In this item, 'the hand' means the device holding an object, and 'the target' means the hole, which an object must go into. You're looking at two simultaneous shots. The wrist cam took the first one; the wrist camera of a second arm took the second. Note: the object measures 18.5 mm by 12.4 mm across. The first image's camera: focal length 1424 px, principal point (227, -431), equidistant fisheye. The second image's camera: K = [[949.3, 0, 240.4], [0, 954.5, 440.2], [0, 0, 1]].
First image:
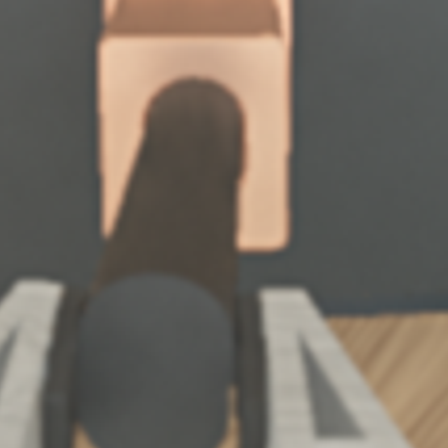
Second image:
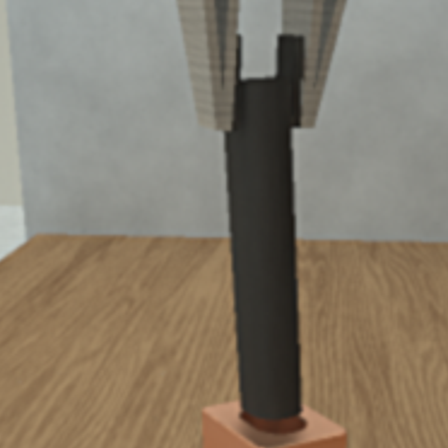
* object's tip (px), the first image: (194, 145)
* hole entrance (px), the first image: (194, 147)
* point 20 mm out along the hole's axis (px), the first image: (192, 203)
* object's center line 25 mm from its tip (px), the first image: (185, 201)
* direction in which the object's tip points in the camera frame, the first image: [0.02, 0.14, 0.99]
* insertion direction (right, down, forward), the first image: [-0.01, 0.06, 1.00]
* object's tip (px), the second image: (271, 408)
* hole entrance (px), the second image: (272, 418)
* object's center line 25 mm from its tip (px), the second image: (266, 306)
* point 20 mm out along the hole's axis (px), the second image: (274, 339)
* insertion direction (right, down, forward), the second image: [0.00, 0.92, 0.39]
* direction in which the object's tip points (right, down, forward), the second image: [0.06, 0.94, 0.34]
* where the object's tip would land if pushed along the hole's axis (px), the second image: (270, 417)
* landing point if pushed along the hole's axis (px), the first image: (195, 139)
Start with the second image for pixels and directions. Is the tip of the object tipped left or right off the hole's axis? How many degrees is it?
4° right
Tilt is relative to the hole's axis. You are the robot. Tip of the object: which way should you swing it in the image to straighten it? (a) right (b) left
b
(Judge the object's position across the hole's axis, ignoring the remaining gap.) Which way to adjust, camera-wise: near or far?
Near.
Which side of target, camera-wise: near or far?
Far.
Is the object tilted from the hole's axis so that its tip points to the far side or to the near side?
near side
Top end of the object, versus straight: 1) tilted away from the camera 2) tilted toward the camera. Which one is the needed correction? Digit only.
2
